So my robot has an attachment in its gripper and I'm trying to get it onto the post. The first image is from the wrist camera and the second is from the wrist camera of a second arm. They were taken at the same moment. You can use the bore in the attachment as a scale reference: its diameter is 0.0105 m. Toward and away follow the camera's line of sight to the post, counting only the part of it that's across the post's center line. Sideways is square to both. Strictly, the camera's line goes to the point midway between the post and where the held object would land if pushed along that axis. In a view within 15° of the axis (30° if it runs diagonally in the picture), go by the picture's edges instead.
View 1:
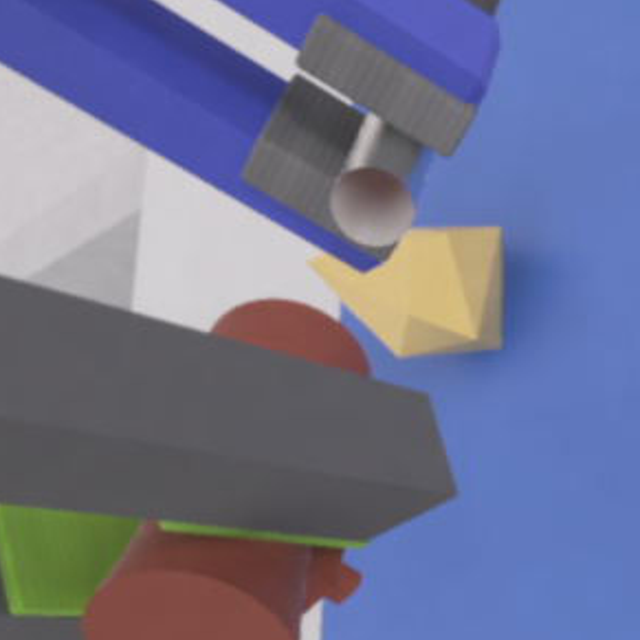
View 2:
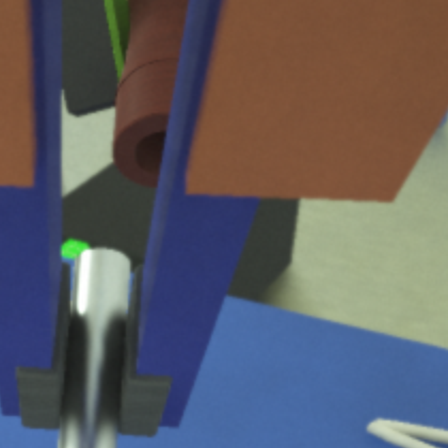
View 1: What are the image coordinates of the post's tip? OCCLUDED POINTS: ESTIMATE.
[371, 207]

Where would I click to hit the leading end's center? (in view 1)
[287, 371]

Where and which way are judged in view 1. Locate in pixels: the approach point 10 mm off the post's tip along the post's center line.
[354, 250]

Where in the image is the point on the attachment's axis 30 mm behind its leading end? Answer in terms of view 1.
[221, 562]

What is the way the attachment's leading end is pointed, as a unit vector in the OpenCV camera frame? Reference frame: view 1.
[0.12, -0.72, 0.68]

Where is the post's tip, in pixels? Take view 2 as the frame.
[102, 265]

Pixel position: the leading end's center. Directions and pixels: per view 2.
[163, 153]

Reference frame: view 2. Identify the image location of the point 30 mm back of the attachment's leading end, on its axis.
[172, 23]

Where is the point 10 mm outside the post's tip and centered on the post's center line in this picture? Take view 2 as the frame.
[106, 215]

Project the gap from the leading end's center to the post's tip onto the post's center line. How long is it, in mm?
23 mm

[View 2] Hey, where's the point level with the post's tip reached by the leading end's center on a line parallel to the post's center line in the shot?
[156, 266]

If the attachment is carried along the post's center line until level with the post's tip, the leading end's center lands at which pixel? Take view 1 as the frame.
[333, 264]

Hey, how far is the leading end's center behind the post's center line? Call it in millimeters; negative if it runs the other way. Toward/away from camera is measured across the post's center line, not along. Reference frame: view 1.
9

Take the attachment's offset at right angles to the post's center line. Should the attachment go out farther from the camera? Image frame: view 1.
No

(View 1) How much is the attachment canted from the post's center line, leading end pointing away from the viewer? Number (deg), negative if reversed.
-1

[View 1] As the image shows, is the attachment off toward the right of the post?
No

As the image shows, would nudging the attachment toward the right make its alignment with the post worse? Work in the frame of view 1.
No

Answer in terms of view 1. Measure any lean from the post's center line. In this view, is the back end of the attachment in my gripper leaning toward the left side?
No

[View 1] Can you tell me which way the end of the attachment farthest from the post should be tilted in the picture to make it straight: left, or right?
Left

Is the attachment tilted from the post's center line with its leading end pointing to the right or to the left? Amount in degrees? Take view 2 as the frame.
0°

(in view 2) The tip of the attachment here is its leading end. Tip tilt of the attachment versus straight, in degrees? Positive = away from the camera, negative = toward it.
-2°

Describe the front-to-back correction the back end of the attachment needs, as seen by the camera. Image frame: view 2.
Leaning toward the camera
